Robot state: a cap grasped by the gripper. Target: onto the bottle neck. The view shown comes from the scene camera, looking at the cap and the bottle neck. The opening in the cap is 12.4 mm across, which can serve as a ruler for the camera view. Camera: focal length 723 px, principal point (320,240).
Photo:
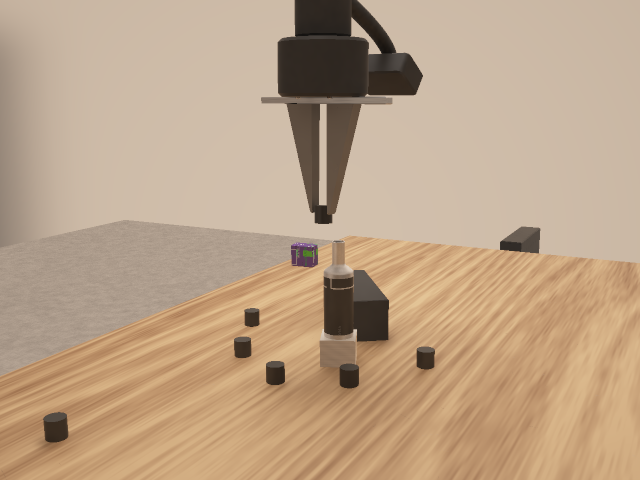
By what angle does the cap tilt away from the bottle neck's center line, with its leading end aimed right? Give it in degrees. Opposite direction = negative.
0
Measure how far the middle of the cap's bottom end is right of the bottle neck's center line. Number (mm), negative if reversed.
-13
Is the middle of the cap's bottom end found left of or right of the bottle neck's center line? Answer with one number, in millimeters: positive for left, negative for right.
13
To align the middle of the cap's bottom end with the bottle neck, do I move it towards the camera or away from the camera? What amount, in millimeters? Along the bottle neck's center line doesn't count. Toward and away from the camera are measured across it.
Hard to tell from this view: probably between 12 mm towards and 6 mm away. A closer look or another angle would help.
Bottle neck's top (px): (338,241)
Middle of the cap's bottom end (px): (323,223)
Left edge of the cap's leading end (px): (314,223)
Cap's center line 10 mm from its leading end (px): (323,211)
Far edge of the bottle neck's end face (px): (338,240)
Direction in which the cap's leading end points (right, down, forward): [0.00, 1.00, 0.10]
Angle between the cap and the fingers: 6°
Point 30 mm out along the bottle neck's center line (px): (338,207)
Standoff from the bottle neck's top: 16 mm
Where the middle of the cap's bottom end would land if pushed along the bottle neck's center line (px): (323,241)
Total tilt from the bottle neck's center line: 6°
